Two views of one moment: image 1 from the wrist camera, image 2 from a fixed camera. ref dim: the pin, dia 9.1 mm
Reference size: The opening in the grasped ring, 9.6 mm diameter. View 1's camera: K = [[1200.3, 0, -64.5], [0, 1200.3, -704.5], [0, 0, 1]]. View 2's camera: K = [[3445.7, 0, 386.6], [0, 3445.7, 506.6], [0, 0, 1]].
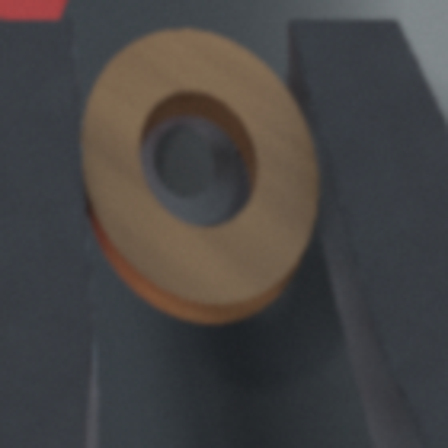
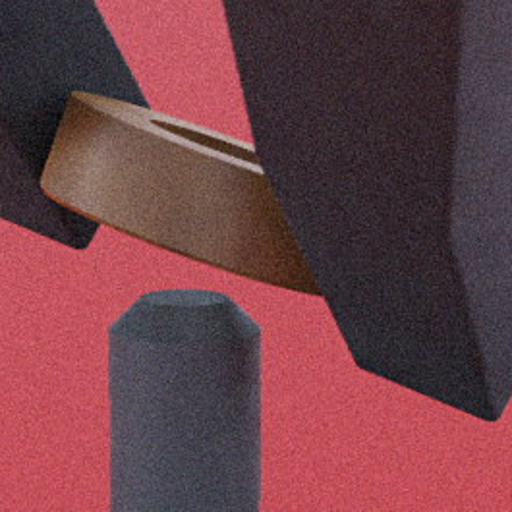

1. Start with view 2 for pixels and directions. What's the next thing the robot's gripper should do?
Swing the grasped ring's back end 19 deg left and 4 deg towards the camera, pivoting on its leading end. Move the grasped ring 2 mm away from the camera. Then slide it straight on.
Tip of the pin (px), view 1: x=183, y=161
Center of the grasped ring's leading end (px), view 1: x=193, y=180
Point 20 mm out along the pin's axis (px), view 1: x=133, y=140
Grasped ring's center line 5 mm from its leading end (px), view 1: x=197, y=159
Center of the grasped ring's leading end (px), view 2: x=192, y=242
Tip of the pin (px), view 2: x=184, y=297
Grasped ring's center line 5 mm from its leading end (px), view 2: x=221, y=161
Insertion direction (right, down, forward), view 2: [-0.01, 0.97, 0.25]
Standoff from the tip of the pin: 4 mm
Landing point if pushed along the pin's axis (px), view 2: x=192, y=303
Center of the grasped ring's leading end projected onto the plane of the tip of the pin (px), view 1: x=201, y=183
